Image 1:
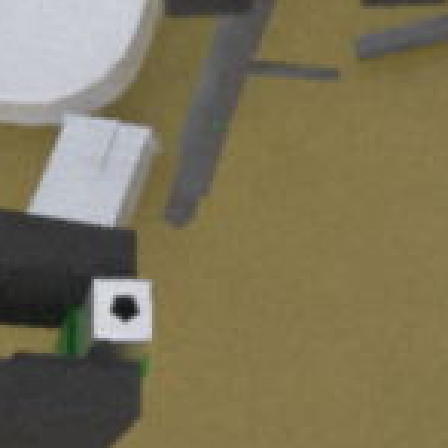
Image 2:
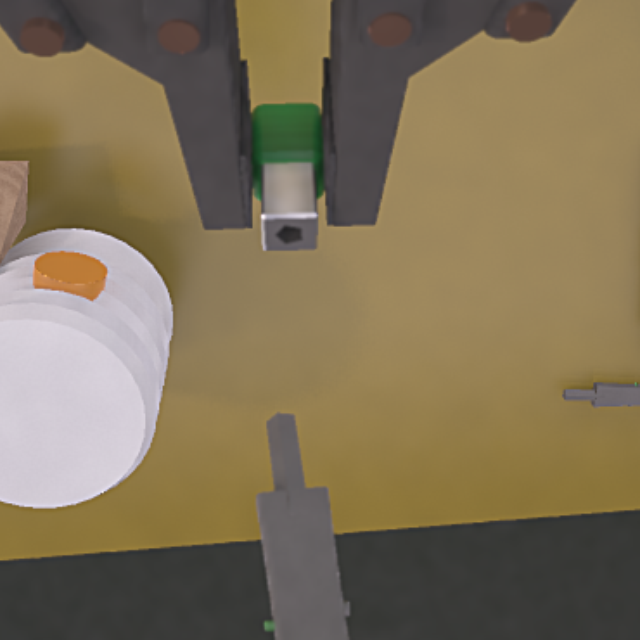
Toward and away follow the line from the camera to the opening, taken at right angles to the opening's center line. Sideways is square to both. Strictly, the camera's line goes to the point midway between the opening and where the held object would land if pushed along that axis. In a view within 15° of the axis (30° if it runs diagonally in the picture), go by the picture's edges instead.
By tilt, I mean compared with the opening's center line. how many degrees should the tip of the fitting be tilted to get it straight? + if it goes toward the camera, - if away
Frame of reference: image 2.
+3°

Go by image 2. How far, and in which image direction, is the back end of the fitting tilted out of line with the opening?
6° to the right

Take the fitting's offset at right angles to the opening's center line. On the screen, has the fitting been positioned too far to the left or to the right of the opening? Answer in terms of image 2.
It has been positioned too far to the left.

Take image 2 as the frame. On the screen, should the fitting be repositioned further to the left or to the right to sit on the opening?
It should be repositioned further to the right.

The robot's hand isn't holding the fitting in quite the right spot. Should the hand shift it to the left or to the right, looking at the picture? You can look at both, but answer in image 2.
It should shift it to the right.
